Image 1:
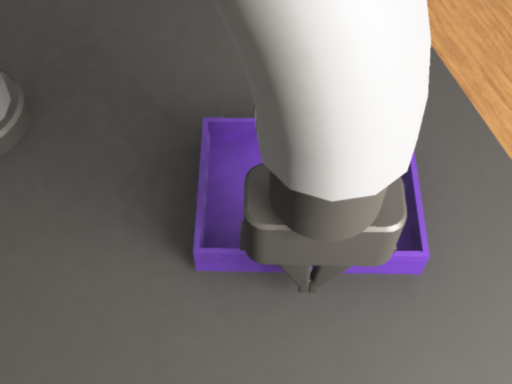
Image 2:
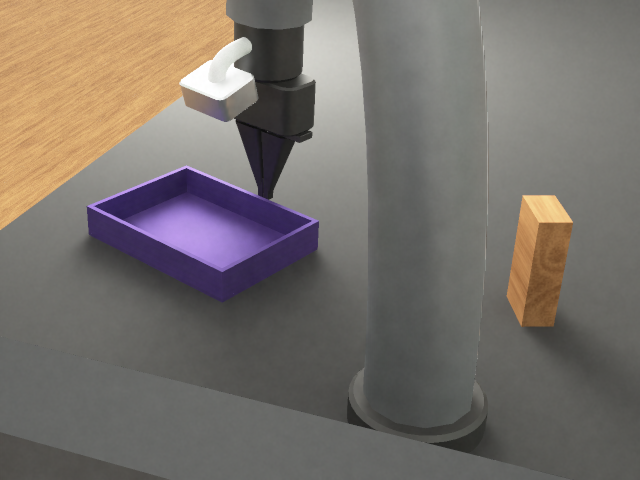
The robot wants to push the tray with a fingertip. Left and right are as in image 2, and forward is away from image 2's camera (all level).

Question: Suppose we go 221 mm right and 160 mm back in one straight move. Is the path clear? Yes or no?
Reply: No
